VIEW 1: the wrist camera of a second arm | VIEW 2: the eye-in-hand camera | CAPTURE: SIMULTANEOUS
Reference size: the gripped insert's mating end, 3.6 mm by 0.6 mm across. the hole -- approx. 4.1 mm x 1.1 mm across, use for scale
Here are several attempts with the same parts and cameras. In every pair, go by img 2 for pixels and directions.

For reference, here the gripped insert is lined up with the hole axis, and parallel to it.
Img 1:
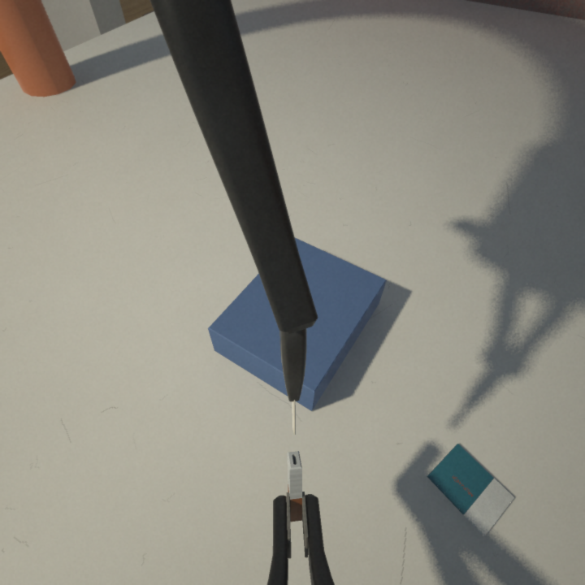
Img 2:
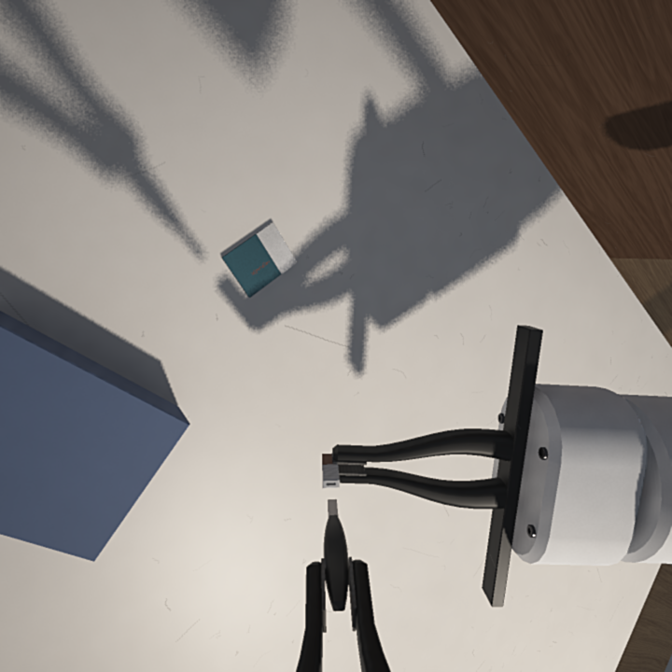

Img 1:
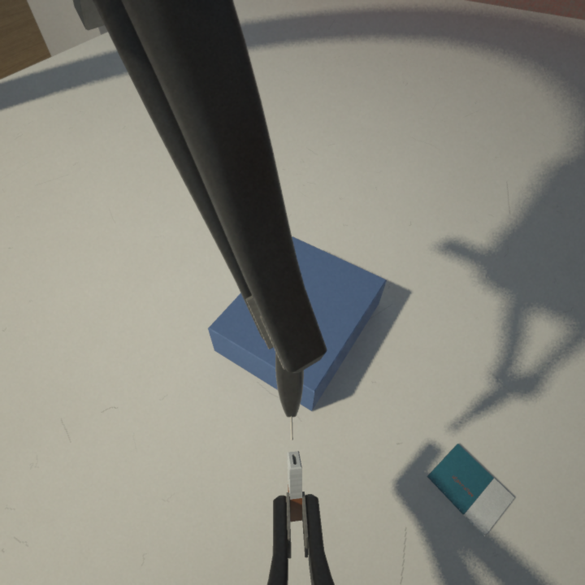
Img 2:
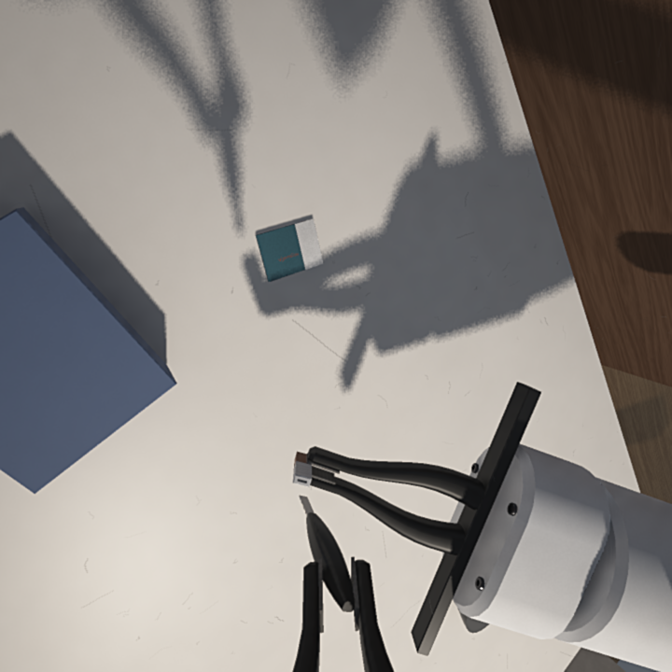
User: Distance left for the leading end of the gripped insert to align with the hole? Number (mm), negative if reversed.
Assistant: +0.6
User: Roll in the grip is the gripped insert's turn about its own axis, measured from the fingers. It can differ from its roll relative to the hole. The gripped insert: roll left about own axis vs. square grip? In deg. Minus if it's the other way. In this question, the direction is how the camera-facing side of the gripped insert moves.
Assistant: -25
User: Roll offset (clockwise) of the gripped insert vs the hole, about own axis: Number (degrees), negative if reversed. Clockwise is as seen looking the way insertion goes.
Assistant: +6
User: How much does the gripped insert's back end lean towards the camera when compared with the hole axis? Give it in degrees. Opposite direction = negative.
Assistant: -6
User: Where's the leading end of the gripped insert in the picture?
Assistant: (303,496)
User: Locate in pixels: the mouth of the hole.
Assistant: (302,481)
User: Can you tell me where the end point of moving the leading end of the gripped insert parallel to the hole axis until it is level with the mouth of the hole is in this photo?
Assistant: (303,483)
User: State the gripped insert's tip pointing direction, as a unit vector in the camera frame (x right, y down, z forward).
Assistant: [-0.30, -0.22, 0.93]
